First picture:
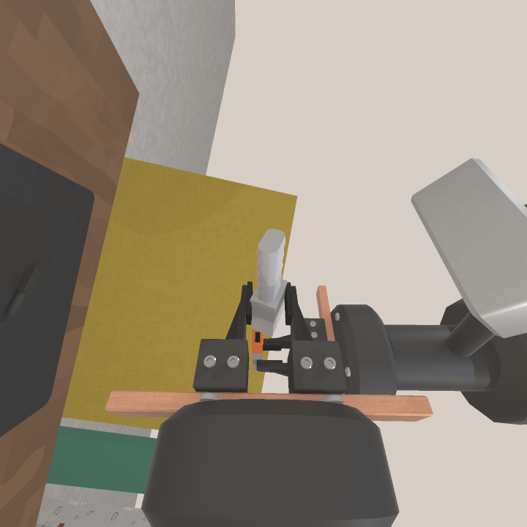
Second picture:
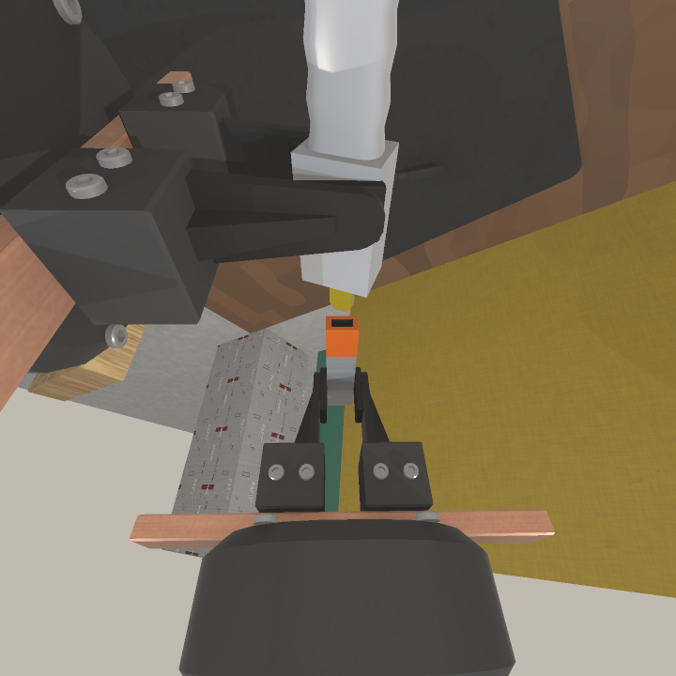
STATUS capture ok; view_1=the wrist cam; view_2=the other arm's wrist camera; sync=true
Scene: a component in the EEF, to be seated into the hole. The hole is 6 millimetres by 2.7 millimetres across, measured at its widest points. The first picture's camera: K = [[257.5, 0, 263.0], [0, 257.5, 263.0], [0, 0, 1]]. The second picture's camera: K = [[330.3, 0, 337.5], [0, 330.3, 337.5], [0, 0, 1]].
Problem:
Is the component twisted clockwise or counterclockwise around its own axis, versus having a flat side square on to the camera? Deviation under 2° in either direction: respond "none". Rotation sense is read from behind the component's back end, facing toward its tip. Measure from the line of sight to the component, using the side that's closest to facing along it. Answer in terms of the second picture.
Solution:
clockwise
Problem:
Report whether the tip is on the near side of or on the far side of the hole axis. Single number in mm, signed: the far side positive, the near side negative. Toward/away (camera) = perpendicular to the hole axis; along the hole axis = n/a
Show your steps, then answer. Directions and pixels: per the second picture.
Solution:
The second picture: tip at (341, 308), hole at (342, 322)
The first picture: tip at (267, 329), hole at (257, 337)
Let g be the gap along the axis, d the offset away from the second picture's camera, and s the offset to the right in the second picture
s ≈ -0.3 mm
In the second picture it looks 3.6 mm out along the axis: 0.67 g + 0.74 d = 3.6
In the first picture it looks 5.2 mm across the axis (right is positive): -1.0 d + 0.08 s = 5.2
Solving: g = 11.1 mm, d = -5.2 mm
=> -5.2
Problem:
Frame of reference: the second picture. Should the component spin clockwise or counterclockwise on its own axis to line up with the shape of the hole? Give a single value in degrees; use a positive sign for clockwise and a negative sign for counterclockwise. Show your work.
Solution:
Across its tip, its midline runs from (335, 307) to (347, 310)
Matched to the hole, that would run from (335, 308) to (347, 308)
So it's rolled about 22° clockwise
=> -22
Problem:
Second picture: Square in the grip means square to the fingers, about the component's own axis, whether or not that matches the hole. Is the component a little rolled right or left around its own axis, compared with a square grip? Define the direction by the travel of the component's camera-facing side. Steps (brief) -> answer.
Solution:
Across its tip, its midline runs from (335, 307) to (347, 310)
Square in the fingers, that would run from (335, 308) to (347, 308)
So it's rolled about 22° left
=> left
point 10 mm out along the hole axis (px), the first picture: (257, 329)
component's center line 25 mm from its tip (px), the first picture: (268, 306)
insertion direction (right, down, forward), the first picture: [-0.01, 0.64, 0.77]
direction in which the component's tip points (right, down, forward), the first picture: [-0.01, 0.64, 0.77]
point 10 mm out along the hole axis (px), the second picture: (343, 298)
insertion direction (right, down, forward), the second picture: [-0.01, 0.64, 0.77]
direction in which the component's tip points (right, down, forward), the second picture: [-0.01, 0.64, 0.77]
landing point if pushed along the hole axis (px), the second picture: (340, 336)
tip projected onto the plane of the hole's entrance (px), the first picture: (266, 338)
